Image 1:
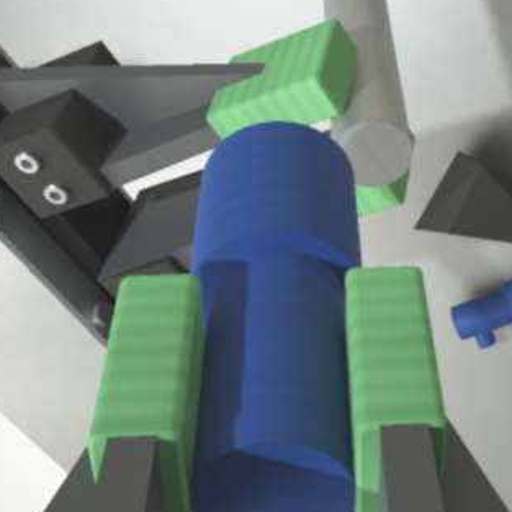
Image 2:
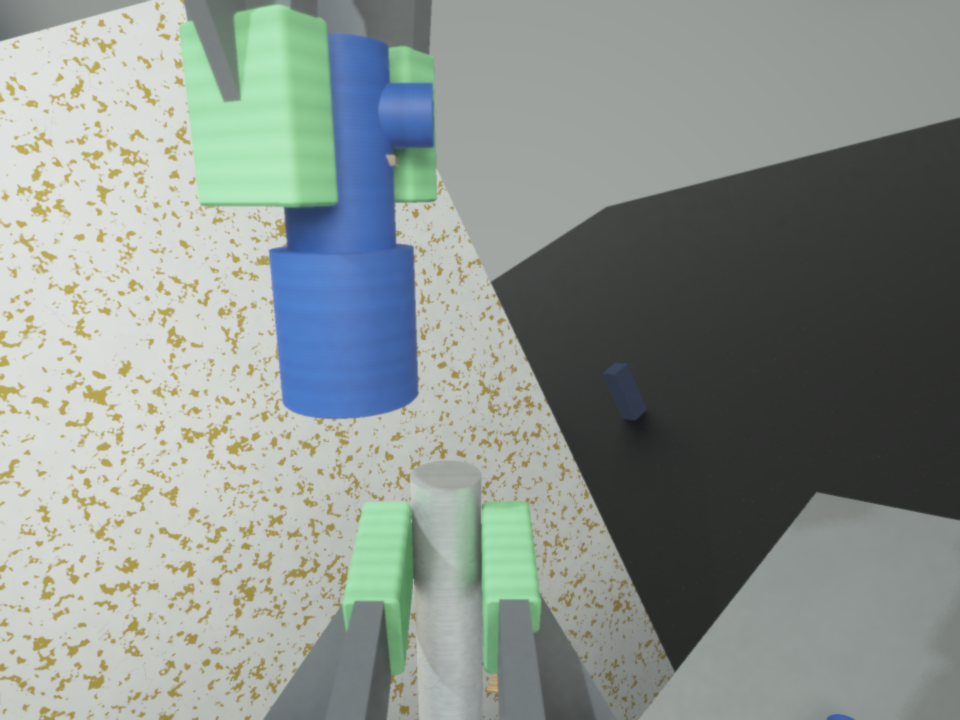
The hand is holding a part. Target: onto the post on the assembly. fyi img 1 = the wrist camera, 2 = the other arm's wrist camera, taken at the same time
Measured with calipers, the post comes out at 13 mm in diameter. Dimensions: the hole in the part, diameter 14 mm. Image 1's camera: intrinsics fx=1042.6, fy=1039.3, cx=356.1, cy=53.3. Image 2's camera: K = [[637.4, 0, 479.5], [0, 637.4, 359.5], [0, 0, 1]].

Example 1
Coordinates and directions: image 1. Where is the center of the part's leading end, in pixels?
(278, 183)

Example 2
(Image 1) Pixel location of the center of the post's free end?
(372, 155)

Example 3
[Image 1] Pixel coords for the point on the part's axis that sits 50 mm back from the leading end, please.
(273, 483)

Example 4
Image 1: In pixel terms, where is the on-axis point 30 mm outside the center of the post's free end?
(387, 282)

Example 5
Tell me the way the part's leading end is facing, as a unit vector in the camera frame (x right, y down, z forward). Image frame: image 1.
[-0.05, -0.49, 0.87]

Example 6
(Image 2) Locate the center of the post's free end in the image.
(445, 474)

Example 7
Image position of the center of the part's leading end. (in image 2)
(351, 396)

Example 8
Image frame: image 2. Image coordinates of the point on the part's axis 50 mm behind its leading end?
(331, 60)

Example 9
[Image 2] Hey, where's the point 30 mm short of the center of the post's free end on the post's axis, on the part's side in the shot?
(442, 312)

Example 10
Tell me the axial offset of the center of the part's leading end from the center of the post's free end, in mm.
18.0 mm

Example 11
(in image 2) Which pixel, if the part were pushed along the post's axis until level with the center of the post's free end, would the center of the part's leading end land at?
(358, 498)

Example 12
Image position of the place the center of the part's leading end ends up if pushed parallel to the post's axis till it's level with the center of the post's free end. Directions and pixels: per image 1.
(279, 114)

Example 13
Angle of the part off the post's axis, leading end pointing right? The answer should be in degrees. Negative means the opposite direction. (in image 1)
0

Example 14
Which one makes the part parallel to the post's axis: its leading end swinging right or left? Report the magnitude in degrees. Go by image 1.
0°

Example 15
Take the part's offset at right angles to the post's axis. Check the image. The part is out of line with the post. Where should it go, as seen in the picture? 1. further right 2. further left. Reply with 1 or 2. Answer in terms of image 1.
1

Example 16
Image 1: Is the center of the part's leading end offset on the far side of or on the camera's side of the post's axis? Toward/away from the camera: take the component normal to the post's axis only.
Camera's side

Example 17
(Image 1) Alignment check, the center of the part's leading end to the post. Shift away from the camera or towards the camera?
Away

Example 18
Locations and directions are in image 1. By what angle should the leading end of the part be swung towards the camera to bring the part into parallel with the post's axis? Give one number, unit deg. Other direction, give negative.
0
